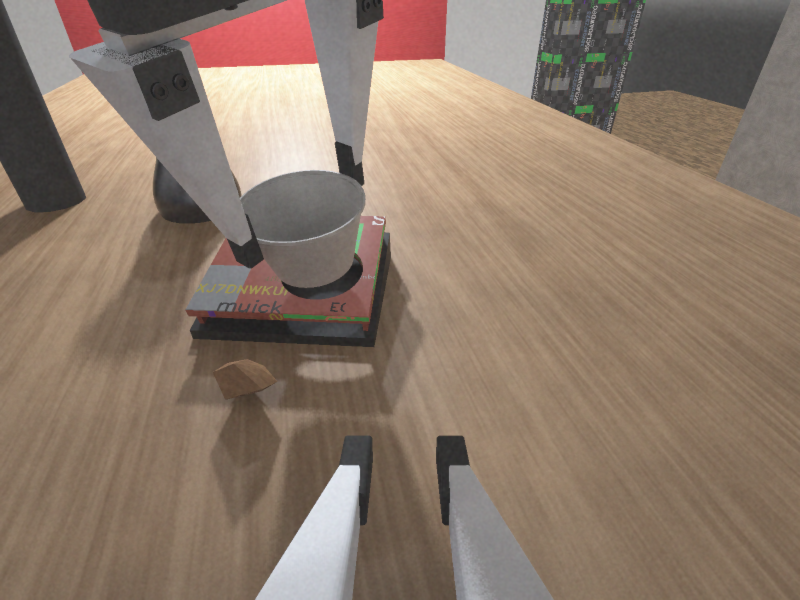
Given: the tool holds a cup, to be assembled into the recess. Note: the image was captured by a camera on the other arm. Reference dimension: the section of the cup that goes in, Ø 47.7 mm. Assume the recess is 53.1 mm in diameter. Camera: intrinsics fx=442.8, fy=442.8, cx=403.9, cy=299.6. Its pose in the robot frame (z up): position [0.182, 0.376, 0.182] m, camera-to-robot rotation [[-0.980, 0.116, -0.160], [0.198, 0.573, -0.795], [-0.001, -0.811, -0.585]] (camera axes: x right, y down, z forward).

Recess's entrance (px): (321, 270)
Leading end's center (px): (314, 260)
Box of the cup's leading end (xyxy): [275, 237, 353, 287]
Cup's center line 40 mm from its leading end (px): (300, 204)
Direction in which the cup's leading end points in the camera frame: [0.05, 0.71, 0.70]
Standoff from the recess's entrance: 14.9 mm
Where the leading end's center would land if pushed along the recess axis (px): (318, 278)
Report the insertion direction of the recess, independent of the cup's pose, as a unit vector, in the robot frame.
[-0.05, -0.17, -0.98]
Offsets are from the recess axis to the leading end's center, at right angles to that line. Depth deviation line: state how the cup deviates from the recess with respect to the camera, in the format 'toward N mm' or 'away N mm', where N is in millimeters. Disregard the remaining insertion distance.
toward 7.5 mm
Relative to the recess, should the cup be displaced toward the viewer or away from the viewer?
Away from the viewer
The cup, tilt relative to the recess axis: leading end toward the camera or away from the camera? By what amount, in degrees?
Toward, 1°
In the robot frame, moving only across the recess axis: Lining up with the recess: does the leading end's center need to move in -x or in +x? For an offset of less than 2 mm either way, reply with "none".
-x
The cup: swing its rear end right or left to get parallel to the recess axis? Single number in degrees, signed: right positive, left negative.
2
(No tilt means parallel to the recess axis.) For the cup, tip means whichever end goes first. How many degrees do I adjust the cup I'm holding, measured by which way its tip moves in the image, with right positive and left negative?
-2°
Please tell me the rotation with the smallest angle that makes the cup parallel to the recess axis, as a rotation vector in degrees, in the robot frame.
[-1, -2, 0]
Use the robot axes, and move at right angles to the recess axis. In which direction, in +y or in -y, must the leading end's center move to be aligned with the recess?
-y
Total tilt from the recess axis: 2°
